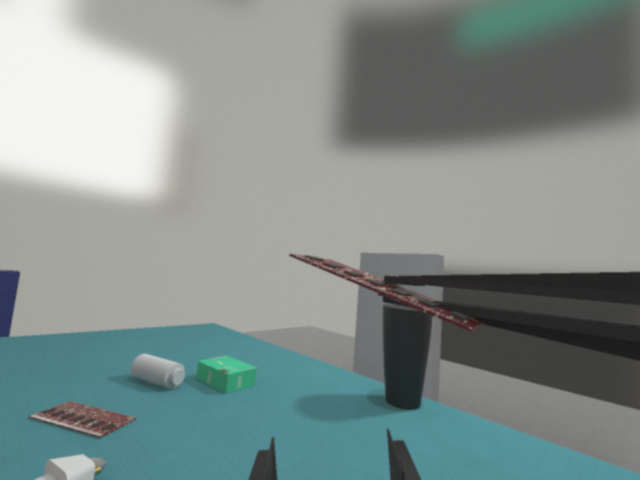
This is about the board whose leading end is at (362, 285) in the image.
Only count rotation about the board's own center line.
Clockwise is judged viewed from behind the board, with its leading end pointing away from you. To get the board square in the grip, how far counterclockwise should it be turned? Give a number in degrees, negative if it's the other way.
-15.1
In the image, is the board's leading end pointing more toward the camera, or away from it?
Toward
